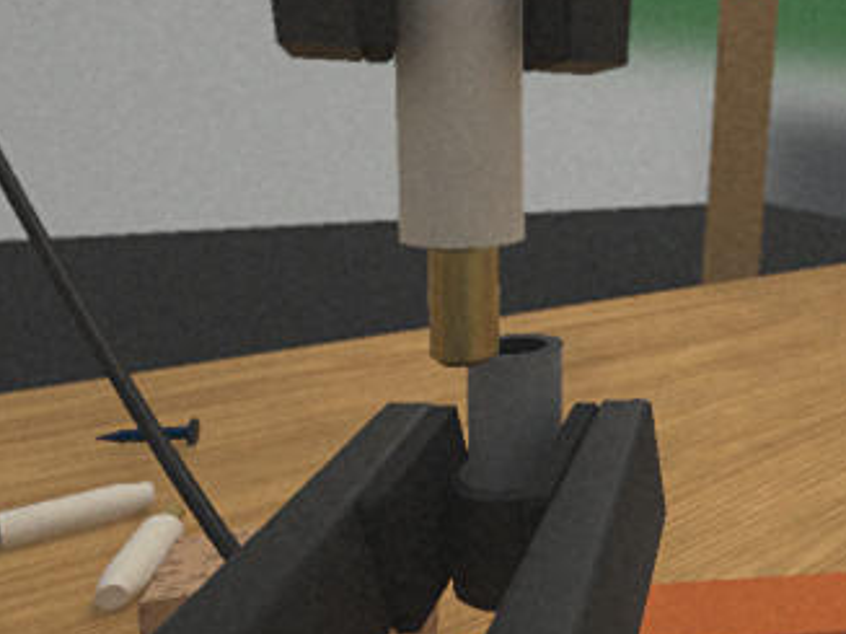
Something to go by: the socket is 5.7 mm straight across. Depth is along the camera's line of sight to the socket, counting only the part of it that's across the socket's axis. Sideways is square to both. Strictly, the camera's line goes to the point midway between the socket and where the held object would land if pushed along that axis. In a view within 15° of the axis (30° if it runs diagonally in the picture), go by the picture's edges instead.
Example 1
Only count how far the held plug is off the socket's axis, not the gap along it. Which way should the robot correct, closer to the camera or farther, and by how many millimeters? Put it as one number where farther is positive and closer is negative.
+4.0 mm

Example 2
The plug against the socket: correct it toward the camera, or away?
away

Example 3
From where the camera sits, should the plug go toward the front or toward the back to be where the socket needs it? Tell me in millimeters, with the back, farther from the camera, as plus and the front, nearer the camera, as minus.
+4.0 mm

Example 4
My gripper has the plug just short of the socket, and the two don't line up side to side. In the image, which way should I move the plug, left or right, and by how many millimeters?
Right, 4.2 mm
